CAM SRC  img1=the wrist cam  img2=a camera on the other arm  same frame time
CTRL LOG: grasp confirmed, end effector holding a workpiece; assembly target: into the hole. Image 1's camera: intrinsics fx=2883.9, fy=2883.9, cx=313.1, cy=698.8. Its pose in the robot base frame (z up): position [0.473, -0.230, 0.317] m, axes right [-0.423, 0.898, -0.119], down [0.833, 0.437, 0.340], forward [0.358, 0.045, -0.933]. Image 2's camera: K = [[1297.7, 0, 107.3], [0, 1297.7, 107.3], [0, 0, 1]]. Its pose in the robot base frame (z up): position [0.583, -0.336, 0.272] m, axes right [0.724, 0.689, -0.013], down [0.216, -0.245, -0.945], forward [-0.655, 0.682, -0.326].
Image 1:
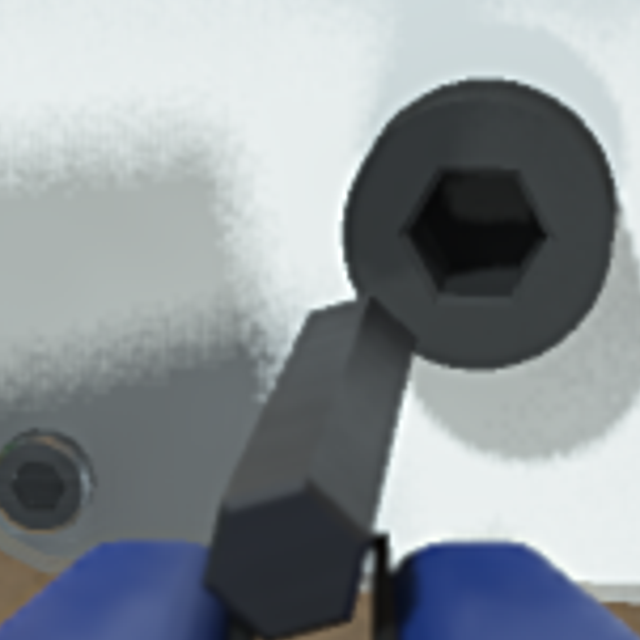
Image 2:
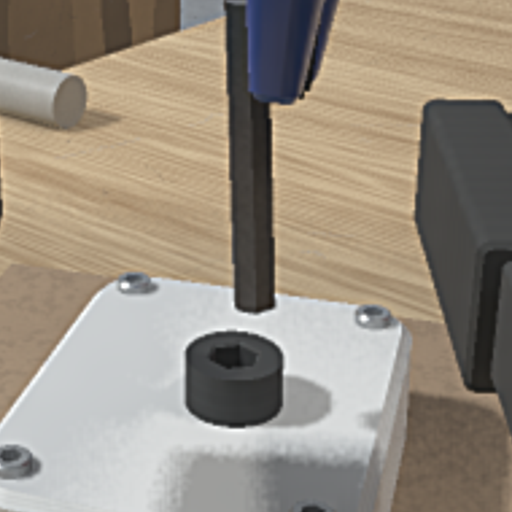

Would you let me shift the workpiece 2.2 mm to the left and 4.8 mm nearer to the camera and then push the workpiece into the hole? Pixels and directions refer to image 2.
No. That move goes the wrong way. Tilt the workpiece's tail end 2.8° to the right and 3.4° nearer to the camera, pivoting on its leading end. Turn it 17.4° clockwise, as seen from its tail end. Shift the workpiece 2.2 mm to the left and 4.8 mm further from the camera. Then push it straight in.
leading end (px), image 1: (356, 354)
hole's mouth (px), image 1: (476, 237)
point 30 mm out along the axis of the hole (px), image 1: (417, 407)
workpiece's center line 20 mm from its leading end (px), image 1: (322, 454)
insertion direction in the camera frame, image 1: [0.12, -0.34, 0.93]
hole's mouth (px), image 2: (234, 354)
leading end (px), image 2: (254, 306)
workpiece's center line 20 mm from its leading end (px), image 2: (249, 138)
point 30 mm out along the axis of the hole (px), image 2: (239, 118)
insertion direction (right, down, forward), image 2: [0.01, 0.95, 0.33]
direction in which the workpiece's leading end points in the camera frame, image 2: [0.06, 0.96, 0.26]
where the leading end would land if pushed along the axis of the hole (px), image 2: (252, 376)
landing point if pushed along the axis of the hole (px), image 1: (377, 307)

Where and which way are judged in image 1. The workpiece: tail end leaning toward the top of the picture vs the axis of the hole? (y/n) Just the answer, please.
yes

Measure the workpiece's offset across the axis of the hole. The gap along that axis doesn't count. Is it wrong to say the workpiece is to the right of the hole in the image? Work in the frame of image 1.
Yes

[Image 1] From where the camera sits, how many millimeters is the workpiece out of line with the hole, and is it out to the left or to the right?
4.3 mm, to the left

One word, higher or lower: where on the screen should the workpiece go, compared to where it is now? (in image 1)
higher

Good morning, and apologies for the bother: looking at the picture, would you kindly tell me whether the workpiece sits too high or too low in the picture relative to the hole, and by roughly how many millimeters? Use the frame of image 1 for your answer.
Too low, by 3.2 mm
